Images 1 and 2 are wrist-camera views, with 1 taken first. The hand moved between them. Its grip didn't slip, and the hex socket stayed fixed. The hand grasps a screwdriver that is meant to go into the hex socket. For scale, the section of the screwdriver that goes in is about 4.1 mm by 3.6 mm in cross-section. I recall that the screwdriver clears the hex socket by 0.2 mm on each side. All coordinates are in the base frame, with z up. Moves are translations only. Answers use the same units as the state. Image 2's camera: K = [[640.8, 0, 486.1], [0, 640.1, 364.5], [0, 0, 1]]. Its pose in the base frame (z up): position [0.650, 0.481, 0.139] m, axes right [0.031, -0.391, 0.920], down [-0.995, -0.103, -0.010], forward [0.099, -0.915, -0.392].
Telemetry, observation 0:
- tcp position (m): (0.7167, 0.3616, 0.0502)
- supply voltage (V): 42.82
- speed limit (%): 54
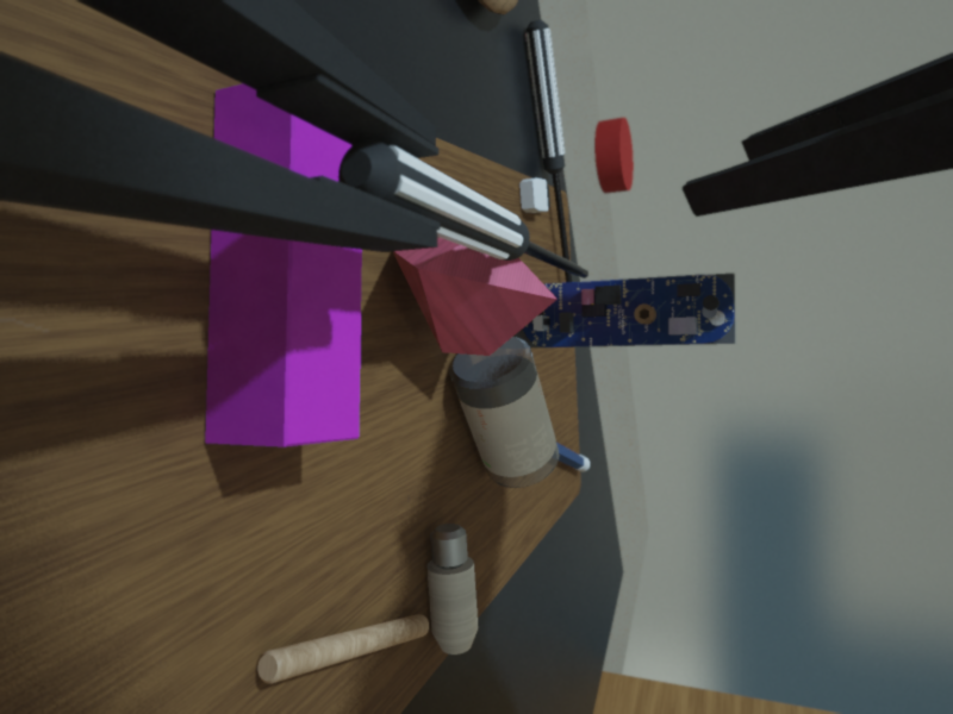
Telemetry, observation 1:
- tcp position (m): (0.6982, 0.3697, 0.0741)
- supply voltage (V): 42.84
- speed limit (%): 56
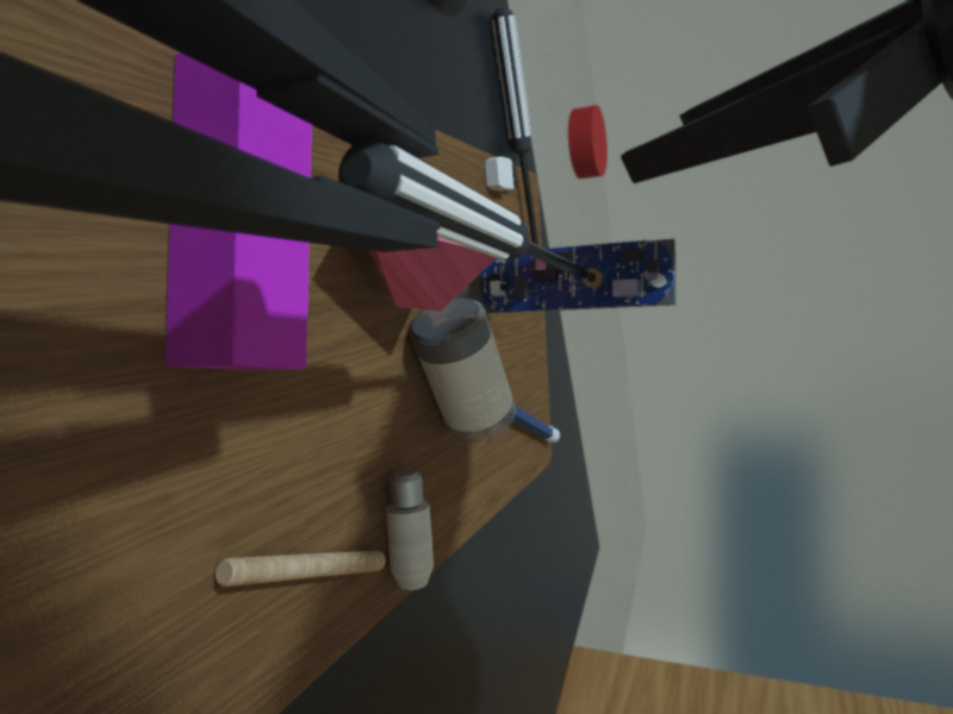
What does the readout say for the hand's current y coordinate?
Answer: 0.3697 m

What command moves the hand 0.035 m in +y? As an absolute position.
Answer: (0.6982, 0.4047, 0.0741)
